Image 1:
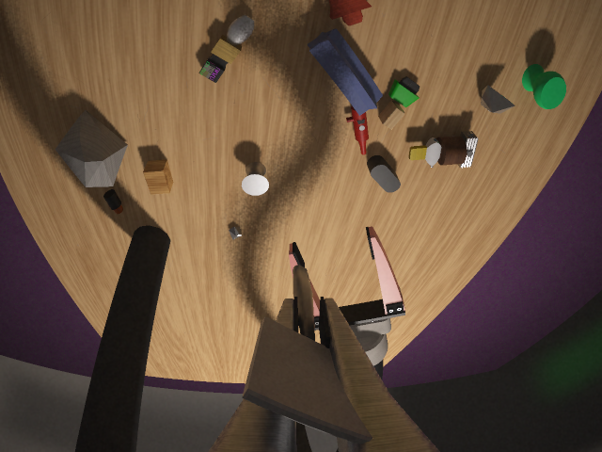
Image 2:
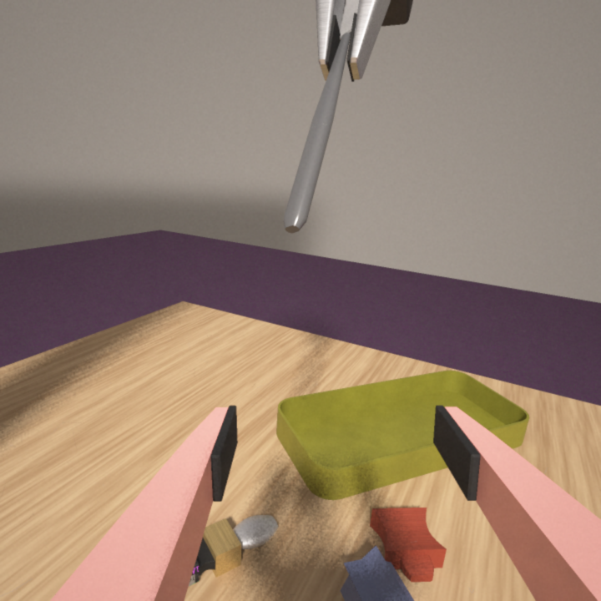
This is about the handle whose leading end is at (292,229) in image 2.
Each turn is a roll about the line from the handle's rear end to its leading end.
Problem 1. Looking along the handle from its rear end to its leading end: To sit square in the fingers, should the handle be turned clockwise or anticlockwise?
Anticlockwise
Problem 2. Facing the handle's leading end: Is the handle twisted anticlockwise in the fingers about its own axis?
Yes
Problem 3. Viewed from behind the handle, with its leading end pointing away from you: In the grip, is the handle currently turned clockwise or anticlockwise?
Clockwise
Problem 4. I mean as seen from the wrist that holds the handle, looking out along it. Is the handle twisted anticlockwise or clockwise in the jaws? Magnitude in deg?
Clockwise, 28.5°
